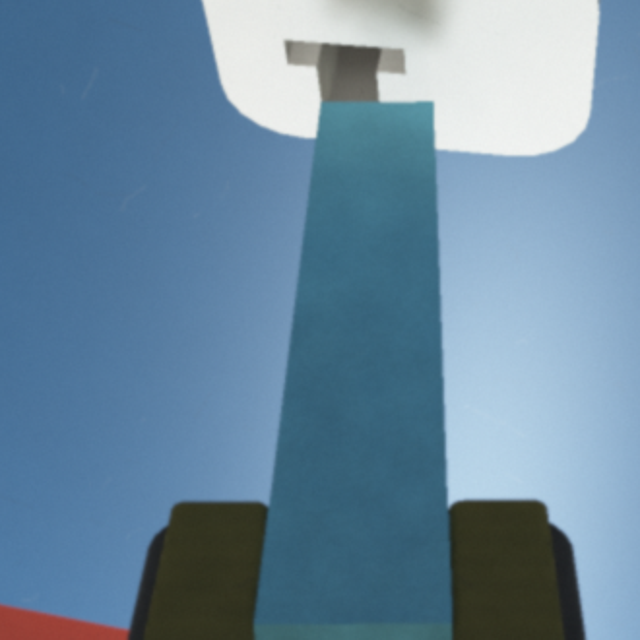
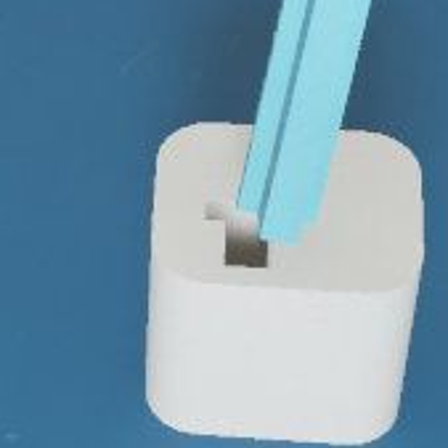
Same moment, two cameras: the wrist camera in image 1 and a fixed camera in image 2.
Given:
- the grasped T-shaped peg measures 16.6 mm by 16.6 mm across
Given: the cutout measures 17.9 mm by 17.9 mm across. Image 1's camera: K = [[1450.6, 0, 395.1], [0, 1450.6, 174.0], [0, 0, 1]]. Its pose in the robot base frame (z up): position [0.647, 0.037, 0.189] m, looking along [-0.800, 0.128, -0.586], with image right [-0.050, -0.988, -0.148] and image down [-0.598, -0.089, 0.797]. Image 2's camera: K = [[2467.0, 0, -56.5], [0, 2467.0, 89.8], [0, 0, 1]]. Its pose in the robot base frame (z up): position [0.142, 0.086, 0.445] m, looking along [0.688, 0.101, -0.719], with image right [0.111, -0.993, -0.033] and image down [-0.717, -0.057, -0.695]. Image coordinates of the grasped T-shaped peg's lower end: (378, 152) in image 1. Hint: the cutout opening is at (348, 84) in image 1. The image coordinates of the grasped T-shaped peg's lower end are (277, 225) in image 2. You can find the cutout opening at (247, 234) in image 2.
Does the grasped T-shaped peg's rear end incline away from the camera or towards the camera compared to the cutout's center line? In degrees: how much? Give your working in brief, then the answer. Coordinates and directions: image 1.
If it were straight, the grasped T-shaped peg would be seen about 53° from end-on
It's seen about 27° from end-on
Its rear end leans 53 - 27 = 26° towards the camera, so its tip points away from the camera
=> Towards, 26°
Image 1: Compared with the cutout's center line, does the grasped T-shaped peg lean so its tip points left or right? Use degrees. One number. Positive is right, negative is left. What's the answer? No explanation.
-4
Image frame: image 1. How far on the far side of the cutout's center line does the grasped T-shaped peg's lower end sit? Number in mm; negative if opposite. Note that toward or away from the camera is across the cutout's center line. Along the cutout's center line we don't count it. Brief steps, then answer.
Image 1: tip at (378, 152), cutout at (348, 84)
Image 2: tip at (277, 225), cutout at (247, 234)
Let g be the gap along the axis, d the offset away from image 1's camera, and s the offset to the right in image 1
s ≈ 6.5 mm
In image 1 it looks 8.9 mm out along the axis: 0.78 g + 0.63 d - 0.01 s = 8.9
In image 2 it looks 2.3 mm out along the axis: 0.65 g - 0.75 d - 0.12 s = 2.3
Solving: g = 8.7 mm, d = 3.4 mm
=> 3.4
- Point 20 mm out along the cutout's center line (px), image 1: (324, 191)
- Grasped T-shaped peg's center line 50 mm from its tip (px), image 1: (370, 344)
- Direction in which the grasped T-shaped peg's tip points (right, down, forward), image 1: [0.01, -0.47, 0.88]
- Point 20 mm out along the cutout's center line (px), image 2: (253, 169)
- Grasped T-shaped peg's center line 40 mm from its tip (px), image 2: (319, 44)
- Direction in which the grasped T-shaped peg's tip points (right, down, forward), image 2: [-0.16, 0.92, 0.36]
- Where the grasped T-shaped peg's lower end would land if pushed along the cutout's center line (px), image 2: (274, 253)
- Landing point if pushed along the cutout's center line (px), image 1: (387, 107)
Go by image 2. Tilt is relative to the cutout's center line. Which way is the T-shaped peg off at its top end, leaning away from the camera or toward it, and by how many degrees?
Away from the camera, 26°
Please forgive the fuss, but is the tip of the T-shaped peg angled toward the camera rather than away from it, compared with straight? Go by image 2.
Yes
